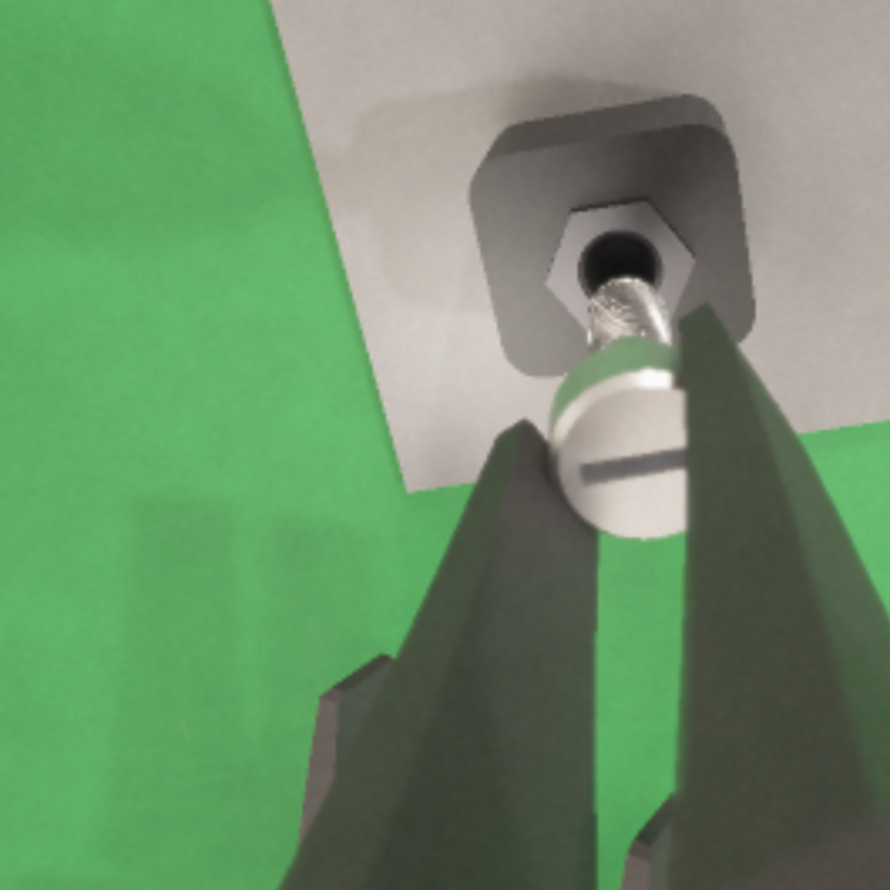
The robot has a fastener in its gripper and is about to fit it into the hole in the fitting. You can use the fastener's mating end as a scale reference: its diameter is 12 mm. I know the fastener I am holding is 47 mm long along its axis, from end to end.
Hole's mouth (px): (620, 272)
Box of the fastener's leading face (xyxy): [588, 276, 663, 347]
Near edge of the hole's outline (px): (621, 236)
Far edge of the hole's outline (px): (618, 306)
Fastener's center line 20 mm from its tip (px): (633, 368)
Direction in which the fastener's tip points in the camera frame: [-0.06, -0.48, 0.88]
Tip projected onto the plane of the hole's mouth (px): (627, 266)

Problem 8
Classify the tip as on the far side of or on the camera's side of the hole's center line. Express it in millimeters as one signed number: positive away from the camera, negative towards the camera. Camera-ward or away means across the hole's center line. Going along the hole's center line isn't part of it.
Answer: -1.0

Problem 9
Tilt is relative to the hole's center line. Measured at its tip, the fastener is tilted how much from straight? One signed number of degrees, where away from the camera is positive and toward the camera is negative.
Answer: -4°

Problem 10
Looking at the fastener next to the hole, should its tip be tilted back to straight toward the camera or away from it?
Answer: Its tip should be tilted back away from the camera.

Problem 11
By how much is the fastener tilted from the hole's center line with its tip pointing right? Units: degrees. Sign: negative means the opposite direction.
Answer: -4
